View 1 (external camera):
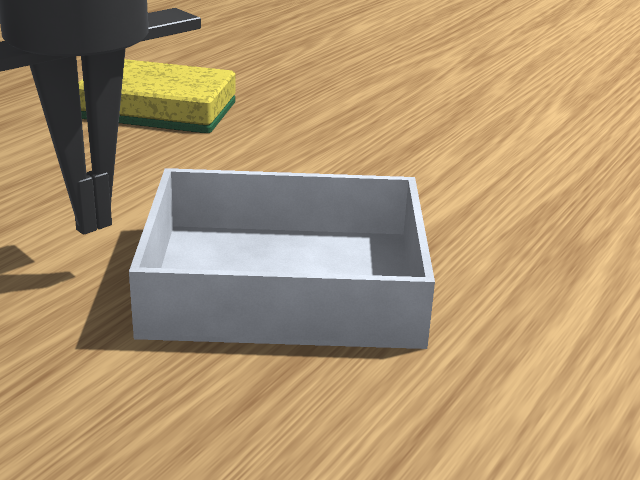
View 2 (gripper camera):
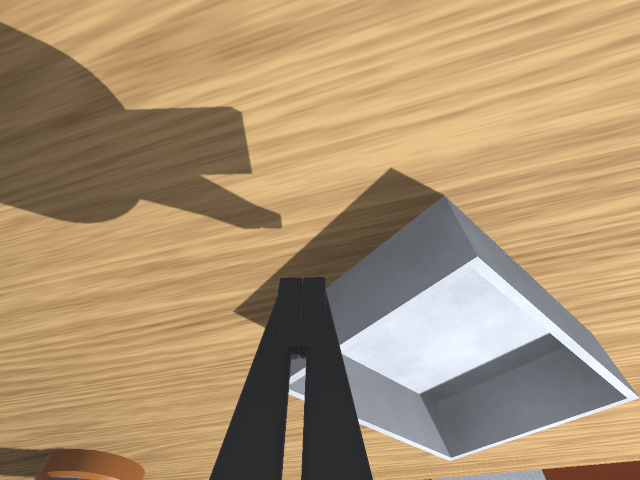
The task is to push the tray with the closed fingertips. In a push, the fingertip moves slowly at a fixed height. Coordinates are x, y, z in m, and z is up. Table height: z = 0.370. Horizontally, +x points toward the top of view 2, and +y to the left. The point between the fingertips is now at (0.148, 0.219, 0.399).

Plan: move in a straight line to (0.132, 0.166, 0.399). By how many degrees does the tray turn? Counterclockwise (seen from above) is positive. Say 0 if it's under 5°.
-14
